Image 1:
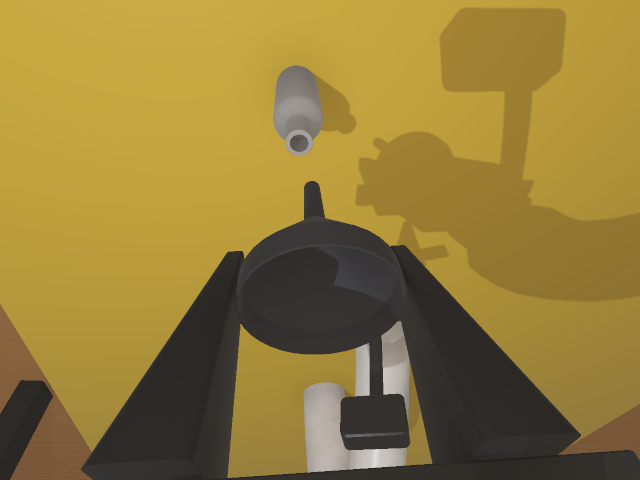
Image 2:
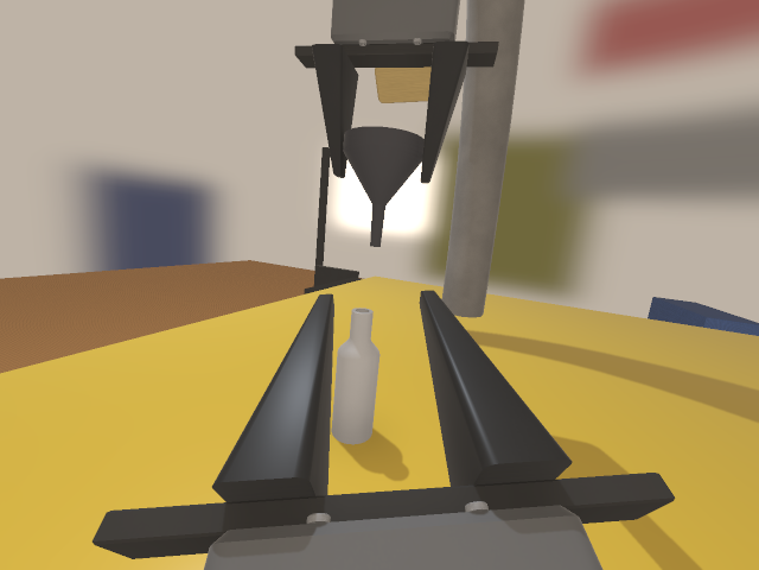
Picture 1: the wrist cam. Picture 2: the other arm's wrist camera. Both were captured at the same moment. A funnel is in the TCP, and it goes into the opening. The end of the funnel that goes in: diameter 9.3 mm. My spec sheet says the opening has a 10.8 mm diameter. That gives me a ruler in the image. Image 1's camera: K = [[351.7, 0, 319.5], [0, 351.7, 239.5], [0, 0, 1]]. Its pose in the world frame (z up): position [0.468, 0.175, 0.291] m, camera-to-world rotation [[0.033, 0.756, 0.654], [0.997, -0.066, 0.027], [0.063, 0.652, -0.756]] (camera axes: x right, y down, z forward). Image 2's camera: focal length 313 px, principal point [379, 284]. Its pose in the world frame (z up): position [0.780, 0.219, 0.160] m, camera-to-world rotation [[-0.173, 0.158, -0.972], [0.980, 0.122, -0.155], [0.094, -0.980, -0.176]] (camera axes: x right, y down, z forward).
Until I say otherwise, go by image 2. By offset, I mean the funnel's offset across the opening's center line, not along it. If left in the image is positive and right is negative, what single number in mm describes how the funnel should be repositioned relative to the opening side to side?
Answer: +5.0 mm
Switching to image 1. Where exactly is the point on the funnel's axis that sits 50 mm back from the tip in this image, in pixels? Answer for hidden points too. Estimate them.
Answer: [318, 260]
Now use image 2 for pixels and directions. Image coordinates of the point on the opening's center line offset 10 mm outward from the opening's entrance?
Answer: [363, 297]
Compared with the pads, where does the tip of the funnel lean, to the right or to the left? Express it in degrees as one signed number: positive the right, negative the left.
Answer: 0
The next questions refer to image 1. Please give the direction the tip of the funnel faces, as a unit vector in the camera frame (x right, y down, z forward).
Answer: [-0.06, -0.65, 0.76]
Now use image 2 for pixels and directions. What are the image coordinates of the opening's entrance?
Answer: [362, 310]
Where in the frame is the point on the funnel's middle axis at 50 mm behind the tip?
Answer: [381, 173]
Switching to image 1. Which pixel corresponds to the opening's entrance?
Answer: [299, 143]
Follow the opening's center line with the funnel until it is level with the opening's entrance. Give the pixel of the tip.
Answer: [308, 142]
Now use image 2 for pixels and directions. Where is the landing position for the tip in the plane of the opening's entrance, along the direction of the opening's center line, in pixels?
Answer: [369, 311]
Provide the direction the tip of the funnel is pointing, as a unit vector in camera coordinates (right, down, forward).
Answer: [-0.09, 0.98, 0.18]
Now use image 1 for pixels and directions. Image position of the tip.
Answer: [311, 187]
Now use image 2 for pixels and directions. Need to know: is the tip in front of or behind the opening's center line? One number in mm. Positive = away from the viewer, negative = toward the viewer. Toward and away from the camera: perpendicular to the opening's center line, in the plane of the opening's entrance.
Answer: -1.1
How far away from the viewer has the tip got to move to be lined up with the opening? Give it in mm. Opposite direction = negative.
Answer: 1.1
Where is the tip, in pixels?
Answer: [375, 246]
